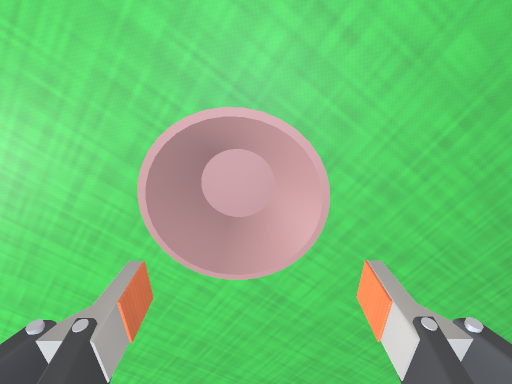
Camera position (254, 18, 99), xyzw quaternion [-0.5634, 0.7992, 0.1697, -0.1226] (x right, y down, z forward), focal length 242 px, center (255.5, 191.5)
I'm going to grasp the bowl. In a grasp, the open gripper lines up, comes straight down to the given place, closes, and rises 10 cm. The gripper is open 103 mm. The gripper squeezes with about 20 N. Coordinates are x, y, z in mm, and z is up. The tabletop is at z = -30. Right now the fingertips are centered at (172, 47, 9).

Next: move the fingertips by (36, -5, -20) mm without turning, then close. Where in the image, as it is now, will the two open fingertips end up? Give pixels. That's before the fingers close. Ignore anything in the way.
(138, 195) and (342, 195)

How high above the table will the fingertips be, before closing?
18 mm

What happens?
It's held firmly, and lifts cleanly.

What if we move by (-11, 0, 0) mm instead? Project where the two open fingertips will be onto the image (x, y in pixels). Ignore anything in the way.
(160, 295) and (363, 294)

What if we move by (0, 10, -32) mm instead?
(155, 245) and (322, 245)

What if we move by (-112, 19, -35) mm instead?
(216, 353) and (343, 352)
